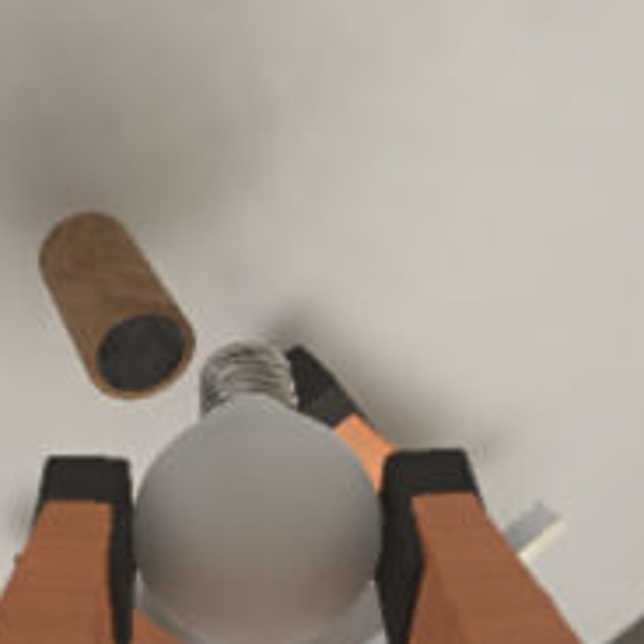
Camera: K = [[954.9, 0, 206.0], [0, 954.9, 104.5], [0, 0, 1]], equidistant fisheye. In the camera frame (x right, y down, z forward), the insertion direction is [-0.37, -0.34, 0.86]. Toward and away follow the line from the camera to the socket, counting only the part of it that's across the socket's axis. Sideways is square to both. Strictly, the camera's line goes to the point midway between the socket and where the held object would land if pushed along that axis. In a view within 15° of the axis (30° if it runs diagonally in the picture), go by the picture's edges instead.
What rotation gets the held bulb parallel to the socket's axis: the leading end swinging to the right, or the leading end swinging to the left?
Left
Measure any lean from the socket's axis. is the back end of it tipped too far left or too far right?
left
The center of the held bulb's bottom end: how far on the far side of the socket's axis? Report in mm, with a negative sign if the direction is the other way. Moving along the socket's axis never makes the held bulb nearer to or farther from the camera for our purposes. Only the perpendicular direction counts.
+5.9
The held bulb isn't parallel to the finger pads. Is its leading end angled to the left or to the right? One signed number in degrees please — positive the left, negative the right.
0.0
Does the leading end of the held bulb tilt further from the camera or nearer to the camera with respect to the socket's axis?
Further
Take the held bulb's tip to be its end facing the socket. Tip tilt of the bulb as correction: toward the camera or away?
As correction, the tip should be tilted 10.6° toward the camera.
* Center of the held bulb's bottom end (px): [245, 377]
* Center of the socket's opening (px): [141, 353]
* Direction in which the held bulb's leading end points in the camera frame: [-0.01, -0.34, 0.94]
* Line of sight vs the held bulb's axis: 36.5°
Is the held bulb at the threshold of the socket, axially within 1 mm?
No
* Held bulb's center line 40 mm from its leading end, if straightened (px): [380, 560]
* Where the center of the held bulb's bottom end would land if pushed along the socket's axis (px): [218, 339]
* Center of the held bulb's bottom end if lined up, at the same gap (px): [164, 393]
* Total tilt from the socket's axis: 21.2°
